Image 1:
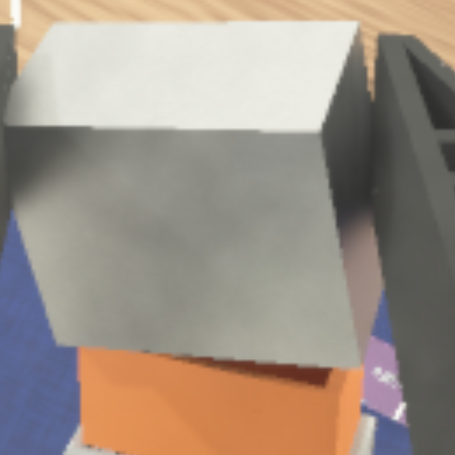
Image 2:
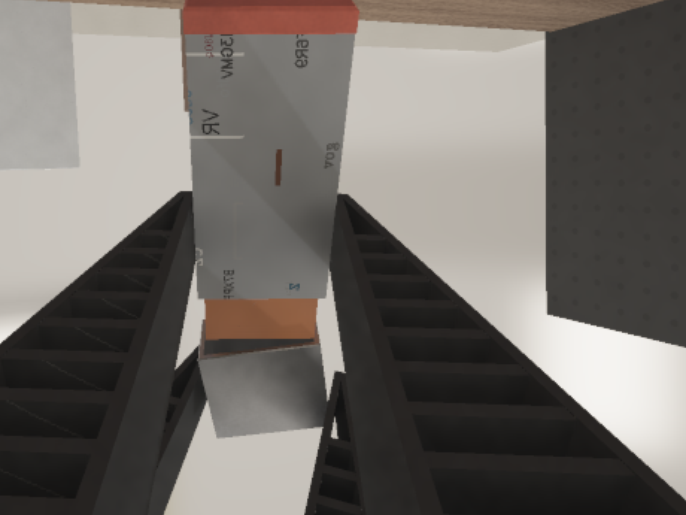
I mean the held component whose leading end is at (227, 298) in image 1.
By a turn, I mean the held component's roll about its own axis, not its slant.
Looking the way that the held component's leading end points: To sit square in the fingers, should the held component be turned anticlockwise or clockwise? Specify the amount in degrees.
anticlockwise, 16°
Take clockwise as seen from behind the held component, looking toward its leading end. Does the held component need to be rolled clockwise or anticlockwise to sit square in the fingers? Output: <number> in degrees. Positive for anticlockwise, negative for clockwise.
16
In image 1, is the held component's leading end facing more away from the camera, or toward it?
away
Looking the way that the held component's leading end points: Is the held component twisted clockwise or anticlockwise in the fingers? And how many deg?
clockwise, 16°
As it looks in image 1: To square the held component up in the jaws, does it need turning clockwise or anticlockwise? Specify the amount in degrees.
anticlockwise, 16°
